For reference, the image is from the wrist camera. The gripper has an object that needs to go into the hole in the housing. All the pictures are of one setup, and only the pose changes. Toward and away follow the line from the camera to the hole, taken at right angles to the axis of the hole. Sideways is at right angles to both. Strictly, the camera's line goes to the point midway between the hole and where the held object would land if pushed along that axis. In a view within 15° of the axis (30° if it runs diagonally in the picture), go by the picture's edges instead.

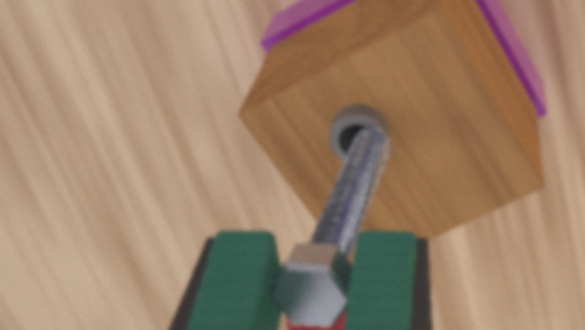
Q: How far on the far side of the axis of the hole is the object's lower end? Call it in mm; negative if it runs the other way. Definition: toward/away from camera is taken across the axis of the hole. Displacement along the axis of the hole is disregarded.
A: -0.7

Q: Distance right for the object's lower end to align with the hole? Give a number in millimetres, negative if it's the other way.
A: -2.5

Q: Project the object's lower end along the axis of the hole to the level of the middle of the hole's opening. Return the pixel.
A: x=373, y=141

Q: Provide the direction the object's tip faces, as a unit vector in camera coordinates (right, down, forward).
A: [0.08, -0.52, 0.85]

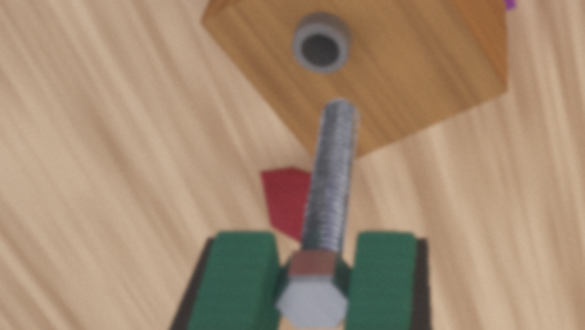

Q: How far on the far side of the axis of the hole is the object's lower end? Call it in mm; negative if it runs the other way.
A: 3.7

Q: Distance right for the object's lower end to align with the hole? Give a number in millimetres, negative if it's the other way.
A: -5.2

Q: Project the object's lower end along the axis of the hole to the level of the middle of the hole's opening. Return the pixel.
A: x=348, y=76

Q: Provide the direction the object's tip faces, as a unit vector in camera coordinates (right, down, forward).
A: [-0.04, -0.65, 0.76]

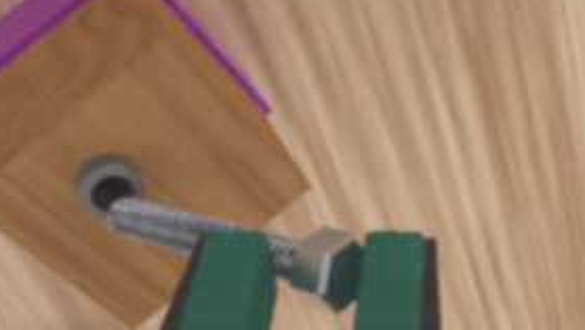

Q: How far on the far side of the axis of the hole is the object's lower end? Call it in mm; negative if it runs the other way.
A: 3.1

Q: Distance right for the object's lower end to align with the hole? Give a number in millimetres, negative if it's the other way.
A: -0.4

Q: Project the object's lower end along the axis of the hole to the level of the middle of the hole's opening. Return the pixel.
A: x=121, y=210

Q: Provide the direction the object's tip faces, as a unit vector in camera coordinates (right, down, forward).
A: [-0.84, -0.18, 0.51]

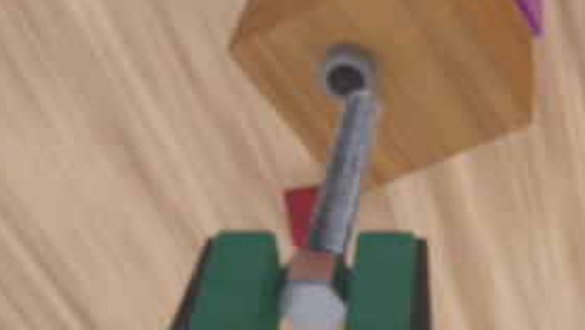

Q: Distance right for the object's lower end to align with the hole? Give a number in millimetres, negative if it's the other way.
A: -3.5

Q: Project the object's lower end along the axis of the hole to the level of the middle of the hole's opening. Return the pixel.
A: x=368, y=81

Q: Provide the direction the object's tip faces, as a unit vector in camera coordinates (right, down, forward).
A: [0.05, -0.68, 0.73]

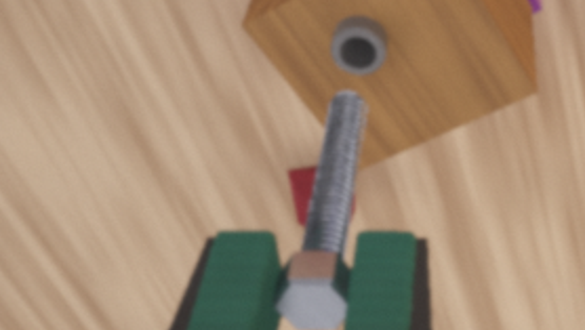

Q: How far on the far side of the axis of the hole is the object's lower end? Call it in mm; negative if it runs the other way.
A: 0.0

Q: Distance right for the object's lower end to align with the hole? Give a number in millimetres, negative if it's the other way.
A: 0.0

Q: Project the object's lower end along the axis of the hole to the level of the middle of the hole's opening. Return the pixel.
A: x=358, y=53

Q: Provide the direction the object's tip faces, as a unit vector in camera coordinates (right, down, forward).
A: [-0.01, -0.68, 0.73]

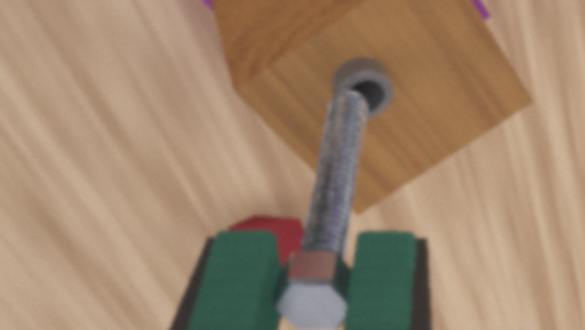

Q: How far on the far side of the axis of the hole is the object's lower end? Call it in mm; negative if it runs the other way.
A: -1.6

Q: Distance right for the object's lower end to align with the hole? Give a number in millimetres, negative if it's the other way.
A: 3.0

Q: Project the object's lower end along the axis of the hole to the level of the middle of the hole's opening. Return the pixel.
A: x=345, y=95

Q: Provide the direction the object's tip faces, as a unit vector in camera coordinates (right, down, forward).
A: [-0.01, -0.68, 0.73]

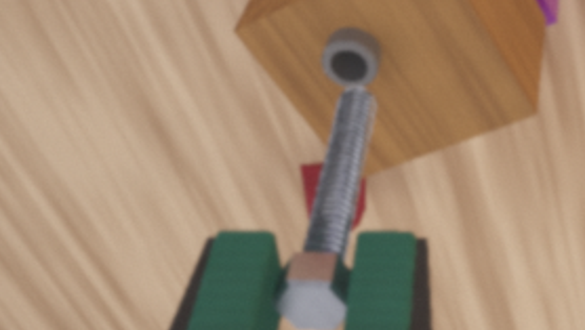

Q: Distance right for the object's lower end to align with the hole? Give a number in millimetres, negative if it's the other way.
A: -3.0

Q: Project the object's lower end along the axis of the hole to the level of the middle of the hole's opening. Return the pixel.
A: x=368, y=67

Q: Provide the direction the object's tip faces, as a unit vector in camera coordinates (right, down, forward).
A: [0.03, -0.70, 0.71]

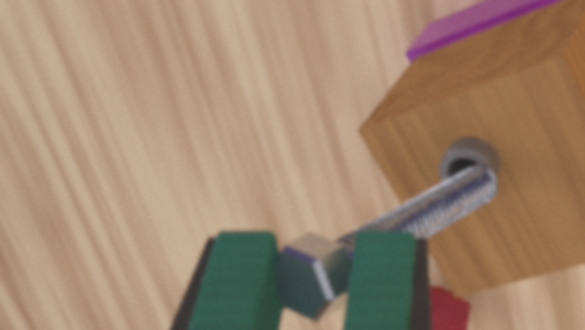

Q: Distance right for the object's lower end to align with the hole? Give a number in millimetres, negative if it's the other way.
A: -3.0

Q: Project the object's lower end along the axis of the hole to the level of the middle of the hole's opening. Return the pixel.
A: x=485, y=178

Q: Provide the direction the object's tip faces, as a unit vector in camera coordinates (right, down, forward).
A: [0.52, -0.34, 0.79]
